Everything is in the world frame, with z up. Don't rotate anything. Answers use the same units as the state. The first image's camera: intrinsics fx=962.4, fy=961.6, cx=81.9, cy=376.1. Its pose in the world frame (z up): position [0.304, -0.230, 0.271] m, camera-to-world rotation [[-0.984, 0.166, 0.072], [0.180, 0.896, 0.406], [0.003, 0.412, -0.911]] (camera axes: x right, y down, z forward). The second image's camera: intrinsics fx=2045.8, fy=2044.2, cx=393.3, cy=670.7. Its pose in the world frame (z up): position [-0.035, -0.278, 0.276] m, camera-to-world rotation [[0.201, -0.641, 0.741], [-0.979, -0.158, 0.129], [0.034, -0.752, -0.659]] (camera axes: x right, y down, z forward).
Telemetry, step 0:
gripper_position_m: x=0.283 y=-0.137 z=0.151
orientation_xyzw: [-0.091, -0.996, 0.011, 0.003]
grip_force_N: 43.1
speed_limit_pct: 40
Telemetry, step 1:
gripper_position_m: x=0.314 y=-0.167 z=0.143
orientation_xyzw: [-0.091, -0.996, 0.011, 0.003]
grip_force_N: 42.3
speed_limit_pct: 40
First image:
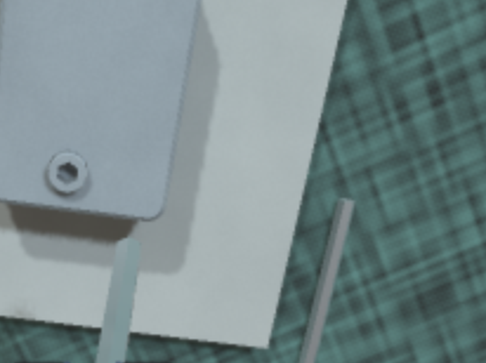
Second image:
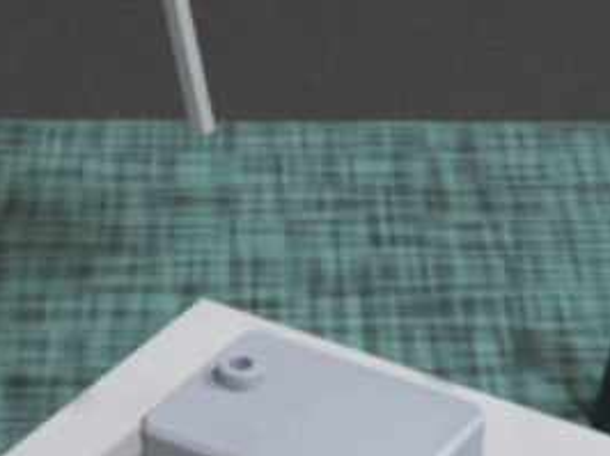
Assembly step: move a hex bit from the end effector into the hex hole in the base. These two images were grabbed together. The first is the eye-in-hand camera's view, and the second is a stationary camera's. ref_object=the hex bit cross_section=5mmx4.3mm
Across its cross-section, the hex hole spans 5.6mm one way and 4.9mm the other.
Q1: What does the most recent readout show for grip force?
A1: 42.3 N

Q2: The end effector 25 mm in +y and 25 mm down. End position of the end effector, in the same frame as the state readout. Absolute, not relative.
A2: x=0.314 y=-0.142 z=0.118
